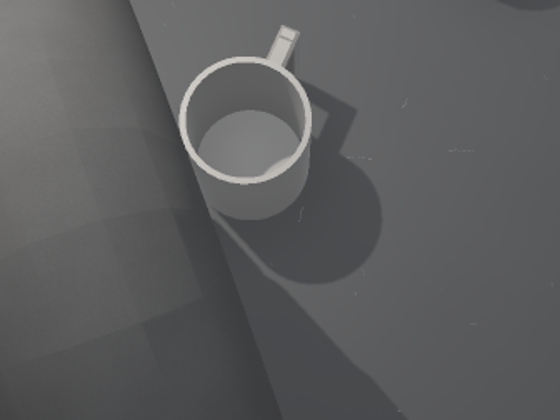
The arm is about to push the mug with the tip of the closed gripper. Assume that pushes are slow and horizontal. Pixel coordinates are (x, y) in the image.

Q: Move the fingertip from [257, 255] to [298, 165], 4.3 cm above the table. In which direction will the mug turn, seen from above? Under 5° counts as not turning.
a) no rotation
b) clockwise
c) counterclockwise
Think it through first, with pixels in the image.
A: In the image, it goes mostly up.
The center of mass is at [252, 136].
The push's line passes right of the center of mass.
Pushing up, right of the center of mass, turns it counterclockwise.
Answer: c
